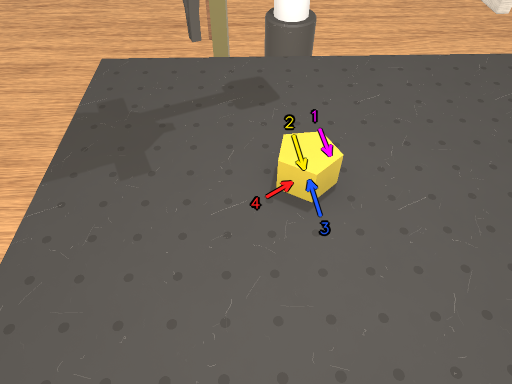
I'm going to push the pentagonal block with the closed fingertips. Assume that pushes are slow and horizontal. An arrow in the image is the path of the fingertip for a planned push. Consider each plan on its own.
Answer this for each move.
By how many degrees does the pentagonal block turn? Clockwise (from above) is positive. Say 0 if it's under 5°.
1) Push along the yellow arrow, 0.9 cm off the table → 0
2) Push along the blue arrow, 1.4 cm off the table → 0
